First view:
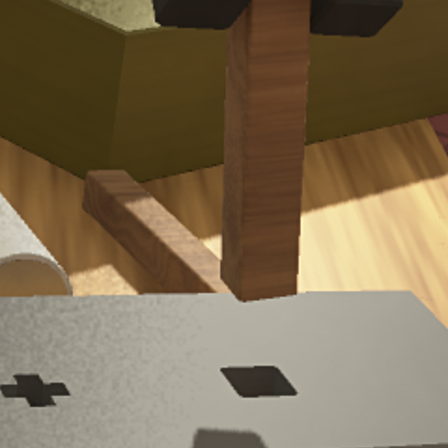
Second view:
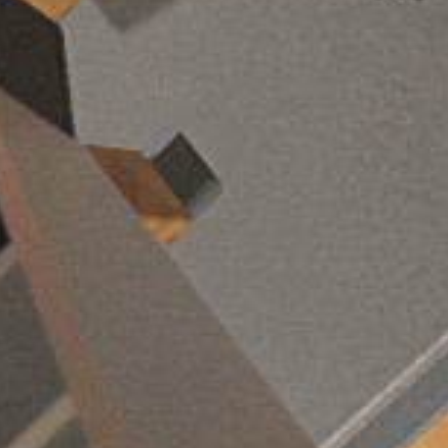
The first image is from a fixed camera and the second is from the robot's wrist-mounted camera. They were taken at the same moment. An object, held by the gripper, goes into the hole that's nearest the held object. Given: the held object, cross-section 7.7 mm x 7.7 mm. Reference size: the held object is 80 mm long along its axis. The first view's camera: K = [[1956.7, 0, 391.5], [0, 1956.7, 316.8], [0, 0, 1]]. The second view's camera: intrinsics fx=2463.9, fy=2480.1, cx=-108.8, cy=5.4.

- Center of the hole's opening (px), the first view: [258, 381]
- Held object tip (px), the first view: [258, 285]
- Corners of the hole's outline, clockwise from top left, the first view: [218, 367], [276, 365], [299, 395], [240, 397]
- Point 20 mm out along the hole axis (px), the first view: [284, 235]
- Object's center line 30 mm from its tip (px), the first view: [267, 55]
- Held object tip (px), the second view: [131, 213]
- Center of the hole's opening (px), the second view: [167, 183]
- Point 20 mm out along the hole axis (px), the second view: [52, 194]
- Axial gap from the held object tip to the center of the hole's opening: 12 mm
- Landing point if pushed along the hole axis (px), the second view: [195, 206]
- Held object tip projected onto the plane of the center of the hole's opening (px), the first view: [243, 369]

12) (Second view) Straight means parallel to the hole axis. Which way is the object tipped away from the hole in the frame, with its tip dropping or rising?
dropping

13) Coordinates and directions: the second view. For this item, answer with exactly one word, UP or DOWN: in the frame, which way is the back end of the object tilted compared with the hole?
UP

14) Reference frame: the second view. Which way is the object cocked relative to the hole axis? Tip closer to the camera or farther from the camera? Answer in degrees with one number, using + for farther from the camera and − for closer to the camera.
6

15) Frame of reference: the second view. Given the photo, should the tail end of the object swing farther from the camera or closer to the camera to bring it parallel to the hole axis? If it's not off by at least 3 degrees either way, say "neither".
Farther

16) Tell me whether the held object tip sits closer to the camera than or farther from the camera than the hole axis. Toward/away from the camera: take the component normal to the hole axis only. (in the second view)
Closer

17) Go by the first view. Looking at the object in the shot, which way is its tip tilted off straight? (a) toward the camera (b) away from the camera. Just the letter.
b
